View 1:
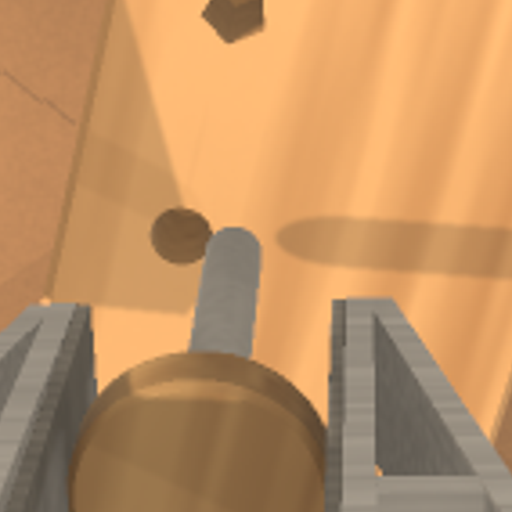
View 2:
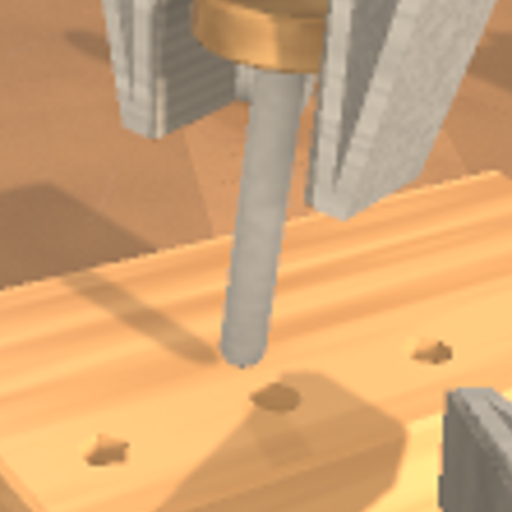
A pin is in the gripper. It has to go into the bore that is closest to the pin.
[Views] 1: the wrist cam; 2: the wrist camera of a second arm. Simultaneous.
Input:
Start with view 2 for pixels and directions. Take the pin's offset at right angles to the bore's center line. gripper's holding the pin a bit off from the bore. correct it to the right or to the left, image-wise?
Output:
to the right

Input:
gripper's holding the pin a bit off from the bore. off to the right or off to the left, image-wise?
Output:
to the left

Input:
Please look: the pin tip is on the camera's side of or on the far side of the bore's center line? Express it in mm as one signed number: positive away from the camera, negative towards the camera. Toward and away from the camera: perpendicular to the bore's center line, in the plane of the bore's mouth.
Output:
2.3

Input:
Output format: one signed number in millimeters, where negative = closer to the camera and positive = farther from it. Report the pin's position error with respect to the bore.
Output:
2.3
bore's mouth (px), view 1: (181, 236)
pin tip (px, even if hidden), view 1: (235, 242)
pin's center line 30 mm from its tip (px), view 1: (206, 446)
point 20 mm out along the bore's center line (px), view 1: (156, 359)
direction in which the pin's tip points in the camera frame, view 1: [0.00, -0.39, 0.92]
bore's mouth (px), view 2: (275, 397)
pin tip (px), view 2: (240, 364)
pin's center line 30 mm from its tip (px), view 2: (282, 60)
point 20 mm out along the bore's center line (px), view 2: (305, 203)
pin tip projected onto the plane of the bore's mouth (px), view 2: (238, 378)
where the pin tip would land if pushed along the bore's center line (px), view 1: (236, 234)

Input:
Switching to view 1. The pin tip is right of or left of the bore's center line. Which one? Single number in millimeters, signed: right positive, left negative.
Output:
4.1

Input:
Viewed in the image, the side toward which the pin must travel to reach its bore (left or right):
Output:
Left
